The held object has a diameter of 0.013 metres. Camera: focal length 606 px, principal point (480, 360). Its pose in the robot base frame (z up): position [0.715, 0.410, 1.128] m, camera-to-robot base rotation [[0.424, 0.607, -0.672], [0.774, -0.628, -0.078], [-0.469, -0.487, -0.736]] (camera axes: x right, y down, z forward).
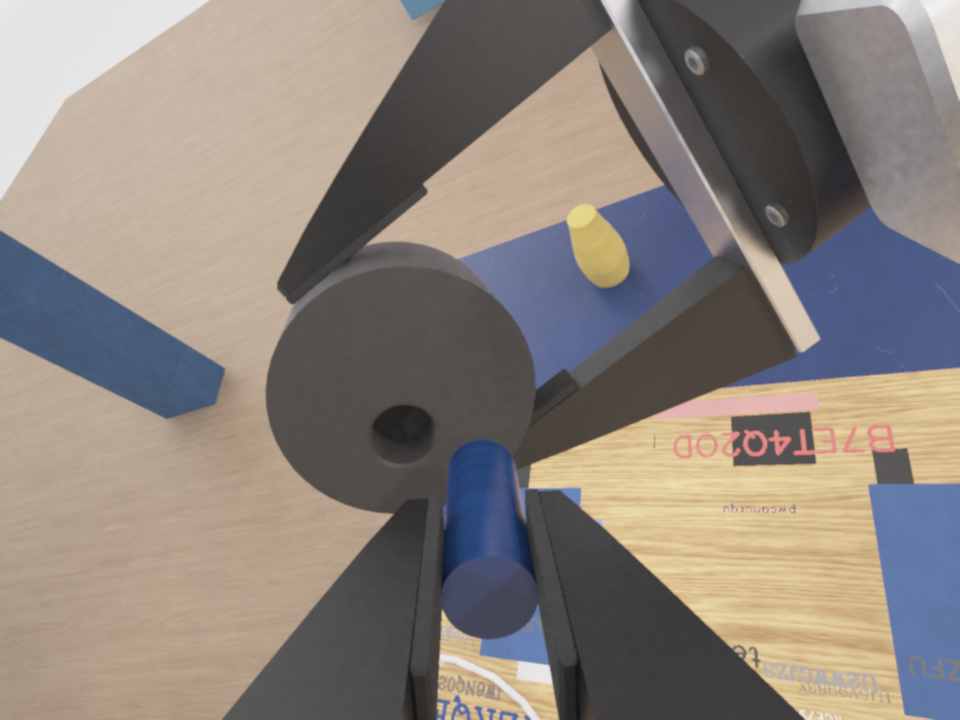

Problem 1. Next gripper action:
Tilt the held object's tail end 8° to the right and 6° further from the camera, pivoting on its tip. Move the held object 13 mm to the left and 5 mm nearer to the camera. Then guide it straight in.
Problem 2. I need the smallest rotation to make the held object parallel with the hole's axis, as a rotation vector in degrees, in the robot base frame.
[-2, 9, 4]
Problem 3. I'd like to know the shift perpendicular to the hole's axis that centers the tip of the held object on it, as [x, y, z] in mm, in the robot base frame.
[-4.6, -9.6, 9.7]
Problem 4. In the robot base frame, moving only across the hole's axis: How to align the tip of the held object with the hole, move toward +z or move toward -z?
+z
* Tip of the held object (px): (481, 470)
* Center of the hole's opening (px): (403, 436)
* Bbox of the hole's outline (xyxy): [370, 406, 436, 465]
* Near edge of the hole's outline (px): (395, 407)
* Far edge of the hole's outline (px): (411, 464)
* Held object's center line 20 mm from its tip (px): (485, 526)
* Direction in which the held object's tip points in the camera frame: [-0.02, -0.28, 0.96]
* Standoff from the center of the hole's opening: 12 mm
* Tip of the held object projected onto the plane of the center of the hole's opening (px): (471, 441)
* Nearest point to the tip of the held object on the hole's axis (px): (407, 465)
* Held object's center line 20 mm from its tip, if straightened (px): (504, 532)
